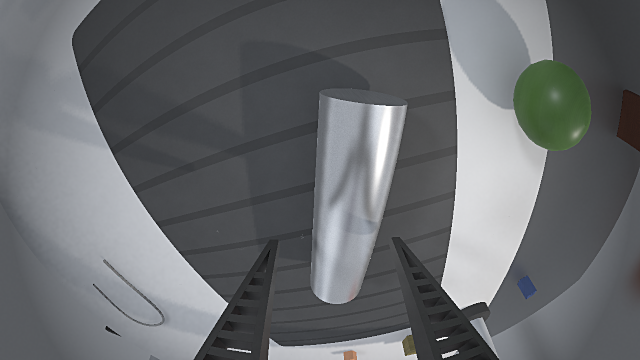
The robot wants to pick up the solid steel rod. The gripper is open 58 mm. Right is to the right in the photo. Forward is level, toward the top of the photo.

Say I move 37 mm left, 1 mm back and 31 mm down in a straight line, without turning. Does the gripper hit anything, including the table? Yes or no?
Yes
